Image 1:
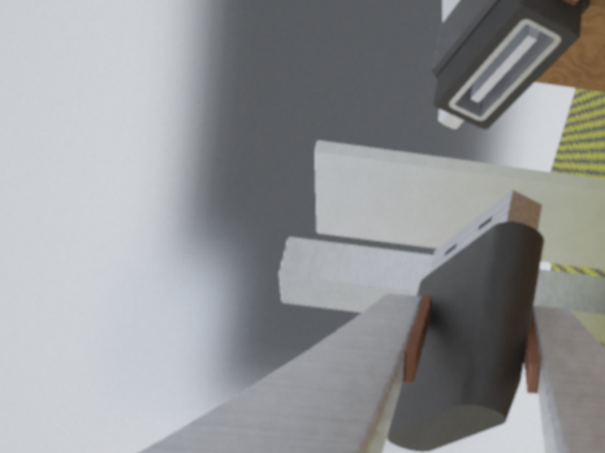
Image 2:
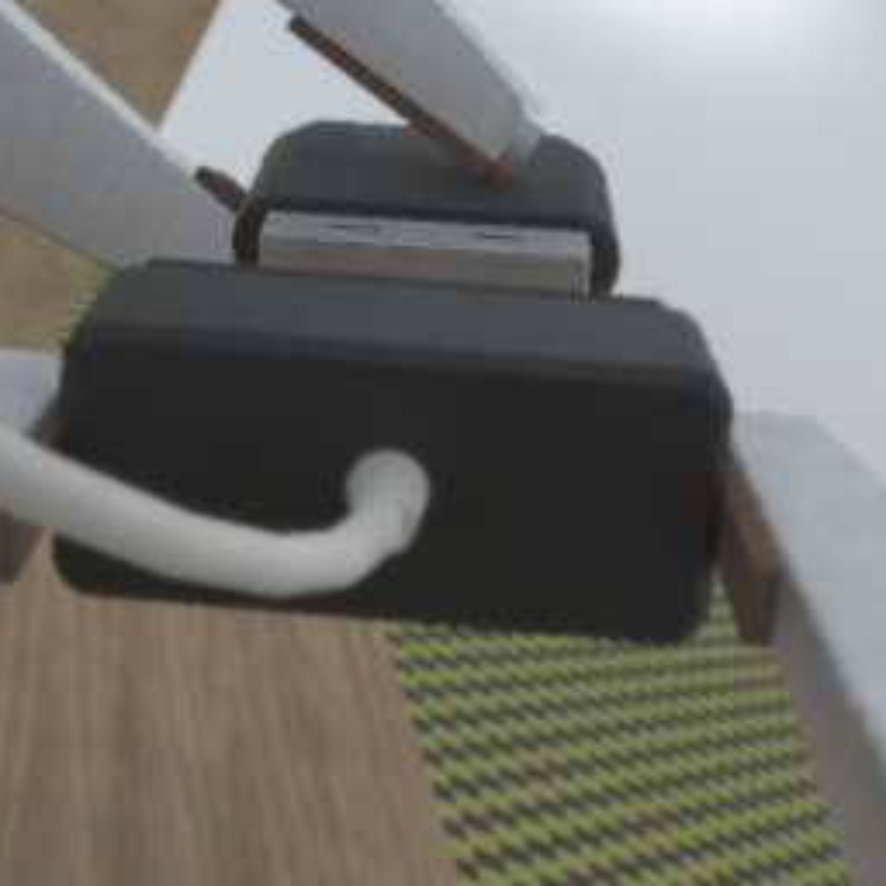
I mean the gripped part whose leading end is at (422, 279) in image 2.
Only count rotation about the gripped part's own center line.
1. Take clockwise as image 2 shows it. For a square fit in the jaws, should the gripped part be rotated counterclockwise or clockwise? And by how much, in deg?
Clockwise, 29°
